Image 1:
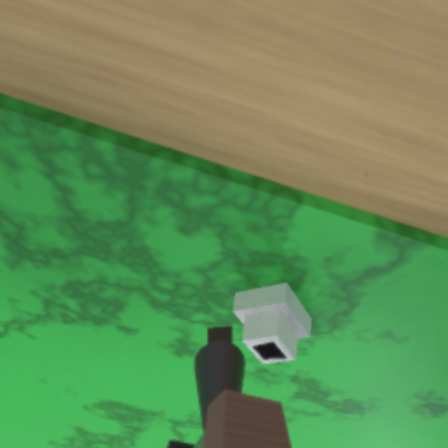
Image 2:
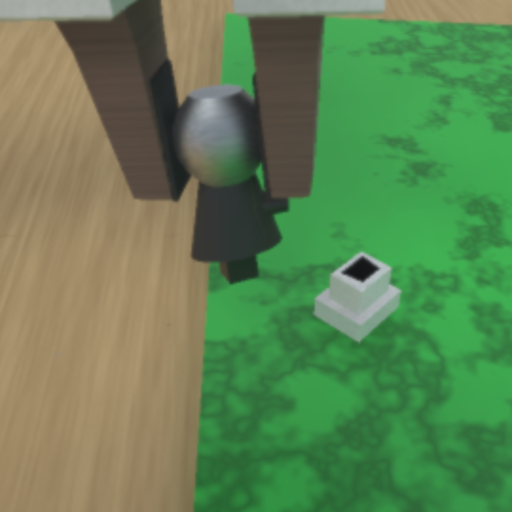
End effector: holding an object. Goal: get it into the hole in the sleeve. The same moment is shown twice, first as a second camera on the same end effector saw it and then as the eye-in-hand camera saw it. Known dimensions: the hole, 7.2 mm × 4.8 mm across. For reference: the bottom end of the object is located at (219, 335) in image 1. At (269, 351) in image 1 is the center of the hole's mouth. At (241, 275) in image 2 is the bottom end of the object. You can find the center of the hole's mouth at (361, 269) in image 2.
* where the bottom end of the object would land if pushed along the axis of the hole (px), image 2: (242, 331)
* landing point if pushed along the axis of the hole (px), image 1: (229, 269)
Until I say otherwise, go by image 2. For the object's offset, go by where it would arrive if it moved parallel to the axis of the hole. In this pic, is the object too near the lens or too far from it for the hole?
Too near
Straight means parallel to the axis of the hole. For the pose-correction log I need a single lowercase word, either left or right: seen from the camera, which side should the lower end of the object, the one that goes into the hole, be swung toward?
left
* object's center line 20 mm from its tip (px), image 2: (226, 166)
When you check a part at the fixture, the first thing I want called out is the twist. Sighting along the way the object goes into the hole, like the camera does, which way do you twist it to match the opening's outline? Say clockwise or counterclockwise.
counterclockwise
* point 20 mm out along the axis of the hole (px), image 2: (371, 187)
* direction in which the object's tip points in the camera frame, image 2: [0.02, 0.85, 0.53]
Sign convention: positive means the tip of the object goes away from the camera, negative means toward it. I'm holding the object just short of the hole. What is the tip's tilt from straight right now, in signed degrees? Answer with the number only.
-6
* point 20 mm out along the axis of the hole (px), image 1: (259, 439)
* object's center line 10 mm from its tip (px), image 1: (219, 389)
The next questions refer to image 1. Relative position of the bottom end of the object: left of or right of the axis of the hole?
left
